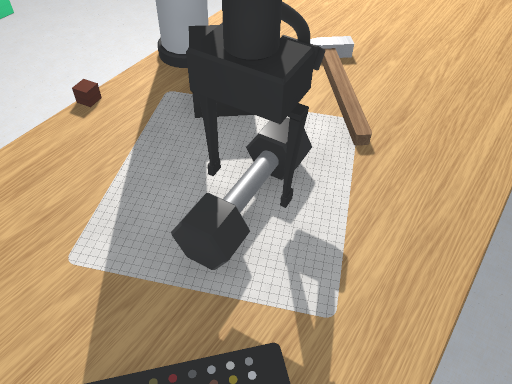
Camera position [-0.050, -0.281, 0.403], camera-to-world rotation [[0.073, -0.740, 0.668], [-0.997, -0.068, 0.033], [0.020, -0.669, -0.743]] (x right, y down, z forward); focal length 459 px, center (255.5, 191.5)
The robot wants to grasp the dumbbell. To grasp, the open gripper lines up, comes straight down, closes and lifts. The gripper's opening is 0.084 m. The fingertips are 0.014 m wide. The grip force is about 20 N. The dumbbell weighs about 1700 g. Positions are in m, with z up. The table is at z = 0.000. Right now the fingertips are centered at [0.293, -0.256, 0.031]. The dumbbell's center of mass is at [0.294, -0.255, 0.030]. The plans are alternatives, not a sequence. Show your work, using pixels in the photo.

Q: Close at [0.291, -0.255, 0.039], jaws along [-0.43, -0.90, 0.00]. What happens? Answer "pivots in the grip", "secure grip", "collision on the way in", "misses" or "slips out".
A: Open fingertips: [215, 168] and [282, 196]
Their height above the table: 0.039 m
Way in: clear.
The fingers overlap it by 0.002 m from their tips.
They meet a corner or a slope.
That's too steep for friction to hold.
Answer: slips out

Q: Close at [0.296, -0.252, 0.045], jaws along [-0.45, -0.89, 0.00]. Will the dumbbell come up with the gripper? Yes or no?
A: Open fingertips: [213, 160] and [279, 189]
Their height above the table: 0.045 m
Way in: clear.
Between the pads: nothing. They close 0.003 m short of it.
Answer: No
